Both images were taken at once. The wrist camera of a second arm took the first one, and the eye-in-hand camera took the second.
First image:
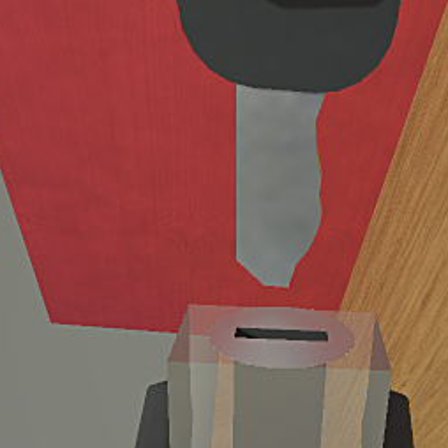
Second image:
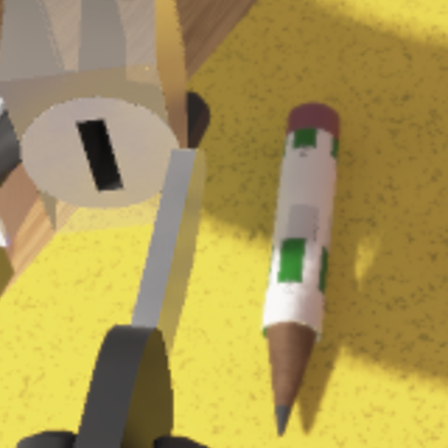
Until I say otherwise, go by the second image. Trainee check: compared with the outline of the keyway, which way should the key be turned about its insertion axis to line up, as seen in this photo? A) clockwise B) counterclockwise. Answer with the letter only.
B
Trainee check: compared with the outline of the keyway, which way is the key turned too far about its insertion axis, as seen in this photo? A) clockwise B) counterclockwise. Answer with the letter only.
A
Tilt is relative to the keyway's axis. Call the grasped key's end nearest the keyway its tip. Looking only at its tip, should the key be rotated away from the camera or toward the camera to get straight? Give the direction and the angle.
Away from the camera, 2°
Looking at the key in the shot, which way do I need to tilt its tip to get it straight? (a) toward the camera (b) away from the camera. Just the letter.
b
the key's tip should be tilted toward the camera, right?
no
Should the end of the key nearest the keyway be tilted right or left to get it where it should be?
left
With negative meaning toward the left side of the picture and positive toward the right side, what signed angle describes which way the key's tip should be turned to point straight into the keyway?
-11°
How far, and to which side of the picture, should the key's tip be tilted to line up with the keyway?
11° to the left
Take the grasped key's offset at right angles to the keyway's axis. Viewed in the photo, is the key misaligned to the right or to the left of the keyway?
Right
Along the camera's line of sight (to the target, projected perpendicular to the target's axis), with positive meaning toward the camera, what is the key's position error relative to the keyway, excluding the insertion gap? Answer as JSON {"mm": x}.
{"mm": 2.3}
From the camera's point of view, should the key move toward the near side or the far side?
Toward the far side.
